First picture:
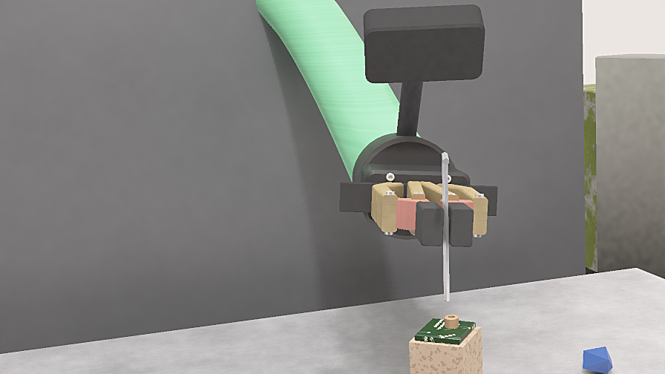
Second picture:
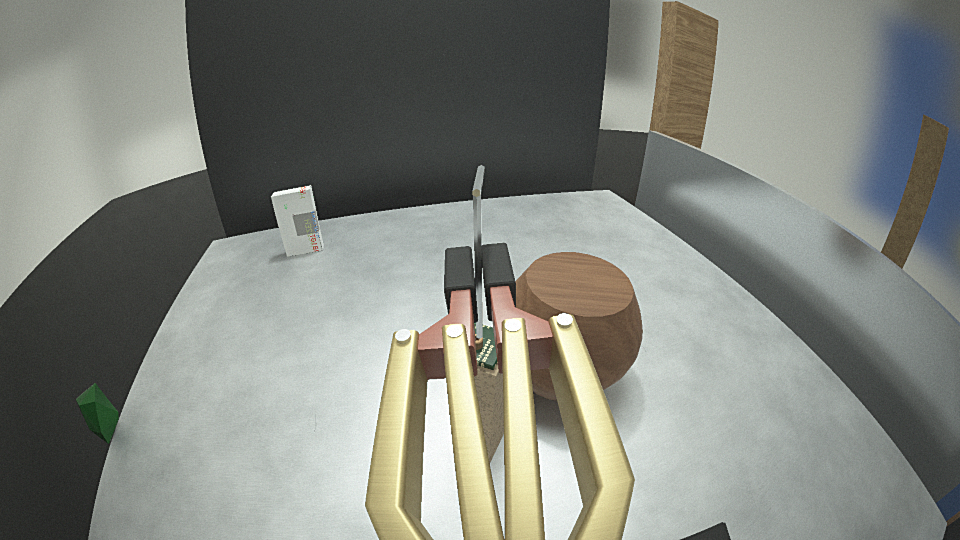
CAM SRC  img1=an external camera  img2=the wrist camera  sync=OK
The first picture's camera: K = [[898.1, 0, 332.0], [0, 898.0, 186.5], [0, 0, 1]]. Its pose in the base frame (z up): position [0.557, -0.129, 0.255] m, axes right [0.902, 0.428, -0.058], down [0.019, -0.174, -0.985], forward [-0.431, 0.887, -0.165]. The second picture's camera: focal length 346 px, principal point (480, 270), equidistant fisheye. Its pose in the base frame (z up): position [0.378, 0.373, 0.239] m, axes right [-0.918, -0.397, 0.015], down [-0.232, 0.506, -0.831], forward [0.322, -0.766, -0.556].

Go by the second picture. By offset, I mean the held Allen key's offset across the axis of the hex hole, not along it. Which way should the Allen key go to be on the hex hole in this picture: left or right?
left

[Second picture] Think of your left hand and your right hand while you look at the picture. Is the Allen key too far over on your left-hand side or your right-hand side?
It's too far over on the right-hand side.

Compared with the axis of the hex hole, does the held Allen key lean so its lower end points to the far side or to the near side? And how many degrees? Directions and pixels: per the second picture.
far side, 2°

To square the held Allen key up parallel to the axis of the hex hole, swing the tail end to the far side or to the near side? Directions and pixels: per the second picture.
far side

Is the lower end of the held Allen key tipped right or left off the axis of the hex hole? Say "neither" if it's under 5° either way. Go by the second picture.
neither

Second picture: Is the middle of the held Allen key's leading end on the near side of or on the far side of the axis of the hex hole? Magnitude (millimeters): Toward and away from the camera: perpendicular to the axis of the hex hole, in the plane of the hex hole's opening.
near side, 5 mm

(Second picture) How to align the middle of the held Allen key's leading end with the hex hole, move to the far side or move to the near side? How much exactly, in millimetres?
far side, 5 mm

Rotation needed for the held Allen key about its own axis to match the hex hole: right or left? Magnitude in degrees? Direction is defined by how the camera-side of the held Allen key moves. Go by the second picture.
Unclear from this view: probably between 53° left and 2° left. A closer look or another angle would help.
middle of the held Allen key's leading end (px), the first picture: (446, 300)
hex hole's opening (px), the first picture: (451, 316)
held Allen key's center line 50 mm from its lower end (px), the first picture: (445, 198)
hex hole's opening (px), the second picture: (476, 338)
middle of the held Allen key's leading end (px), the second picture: (479, 336)
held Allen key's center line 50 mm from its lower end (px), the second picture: (477, 242)
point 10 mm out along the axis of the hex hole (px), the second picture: (476, 323)
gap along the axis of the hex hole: 6 mm
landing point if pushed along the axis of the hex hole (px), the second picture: (479, 346)
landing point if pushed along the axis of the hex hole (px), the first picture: (447, 313)

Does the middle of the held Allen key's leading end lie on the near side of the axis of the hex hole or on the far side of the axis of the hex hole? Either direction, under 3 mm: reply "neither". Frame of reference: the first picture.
far side

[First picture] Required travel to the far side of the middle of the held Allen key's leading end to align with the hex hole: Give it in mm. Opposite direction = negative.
-5
